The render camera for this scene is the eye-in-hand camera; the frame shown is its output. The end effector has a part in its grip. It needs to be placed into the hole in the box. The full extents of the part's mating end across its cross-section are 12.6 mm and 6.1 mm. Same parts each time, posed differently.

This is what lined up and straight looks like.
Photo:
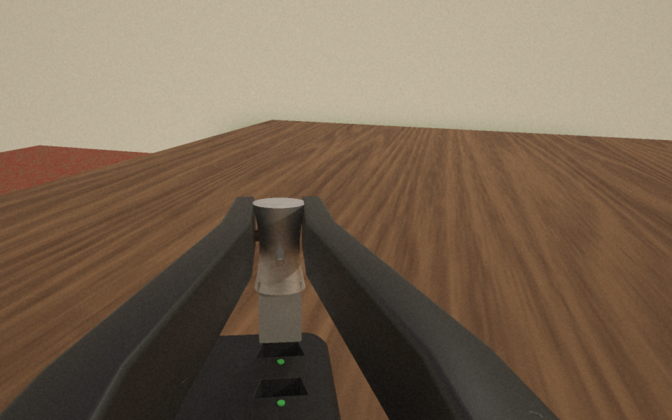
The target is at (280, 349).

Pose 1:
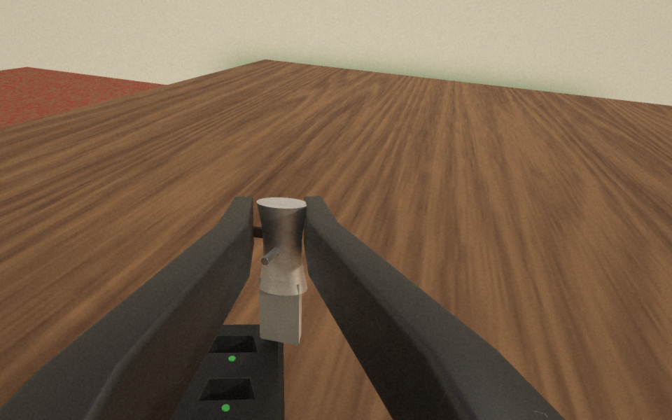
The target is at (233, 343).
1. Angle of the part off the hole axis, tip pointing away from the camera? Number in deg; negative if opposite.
-8
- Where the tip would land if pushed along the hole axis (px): (282, 342)
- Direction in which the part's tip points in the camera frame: [-0.03, 0.96, 0.29]

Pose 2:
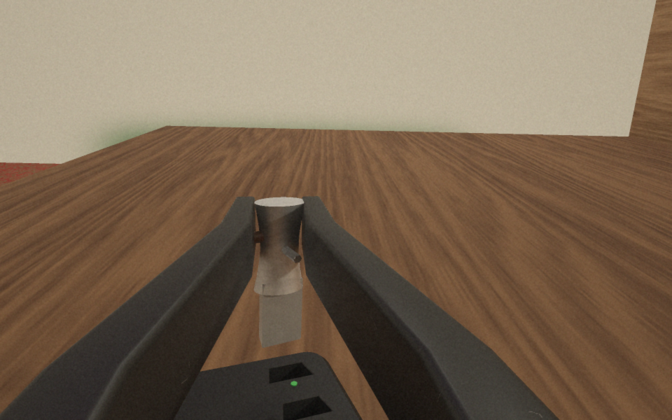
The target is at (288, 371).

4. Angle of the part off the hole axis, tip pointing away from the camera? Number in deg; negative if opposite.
-2
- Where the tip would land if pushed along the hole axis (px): (278, 384)
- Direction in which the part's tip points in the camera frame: [-0.05, 0.97, 0.25]
